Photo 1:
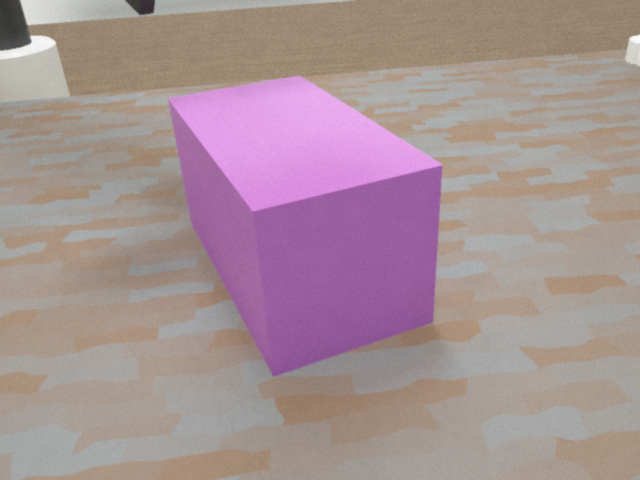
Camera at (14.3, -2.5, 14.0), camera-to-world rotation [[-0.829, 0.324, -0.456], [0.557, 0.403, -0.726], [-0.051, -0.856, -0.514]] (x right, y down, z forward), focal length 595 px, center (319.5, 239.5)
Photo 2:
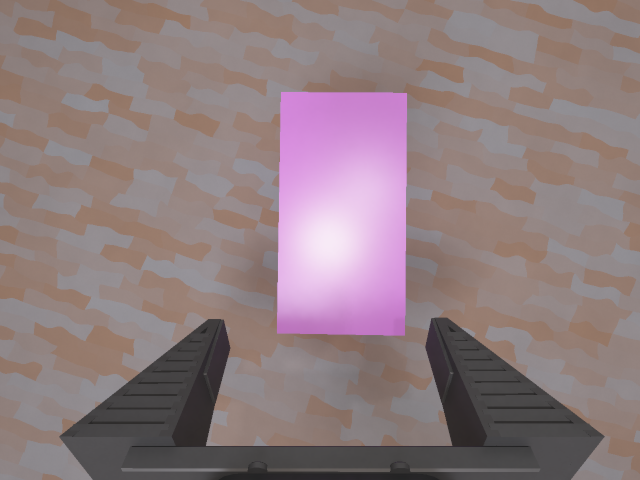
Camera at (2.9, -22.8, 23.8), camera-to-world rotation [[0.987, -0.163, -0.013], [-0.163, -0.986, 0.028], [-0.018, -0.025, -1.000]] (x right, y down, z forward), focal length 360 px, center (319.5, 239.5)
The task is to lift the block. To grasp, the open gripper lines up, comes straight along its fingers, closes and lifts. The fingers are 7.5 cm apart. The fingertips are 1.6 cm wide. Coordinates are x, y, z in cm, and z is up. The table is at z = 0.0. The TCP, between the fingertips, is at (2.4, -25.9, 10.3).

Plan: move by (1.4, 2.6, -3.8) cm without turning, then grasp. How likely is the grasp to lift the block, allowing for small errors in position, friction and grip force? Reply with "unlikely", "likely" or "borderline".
borderline

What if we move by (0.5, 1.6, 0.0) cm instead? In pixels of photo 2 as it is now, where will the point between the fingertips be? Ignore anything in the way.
(333, 289)

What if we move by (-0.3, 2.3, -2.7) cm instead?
(312, 269)

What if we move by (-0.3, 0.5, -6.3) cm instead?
(319, 298)

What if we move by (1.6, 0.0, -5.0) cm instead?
(357, 305)

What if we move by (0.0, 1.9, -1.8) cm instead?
(320, 280)

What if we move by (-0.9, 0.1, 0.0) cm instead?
(302, 334)

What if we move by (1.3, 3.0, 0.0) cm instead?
(348, 249)

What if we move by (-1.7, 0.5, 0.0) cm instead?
(279, 326)
